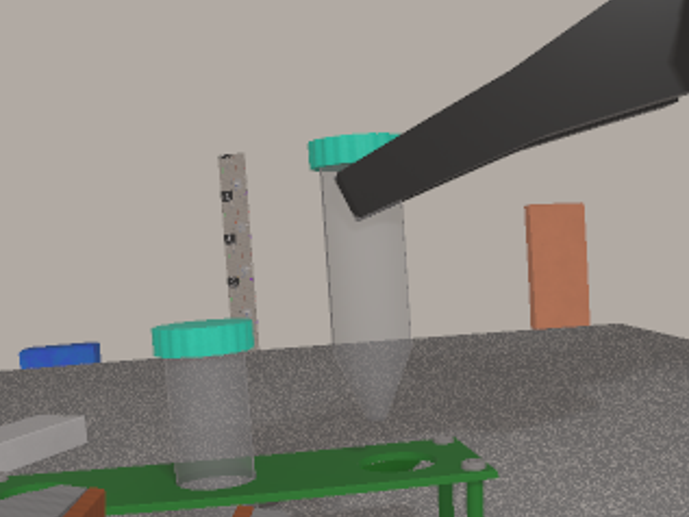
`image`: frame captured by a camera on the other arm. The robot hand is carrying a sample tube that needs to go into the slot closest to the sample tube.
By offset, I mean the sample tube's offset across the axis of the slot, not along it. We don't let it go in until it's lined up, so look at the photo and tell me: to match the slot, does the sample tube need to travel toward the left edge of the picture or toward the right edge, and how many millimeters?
Toward the right edge, 5.4 mm
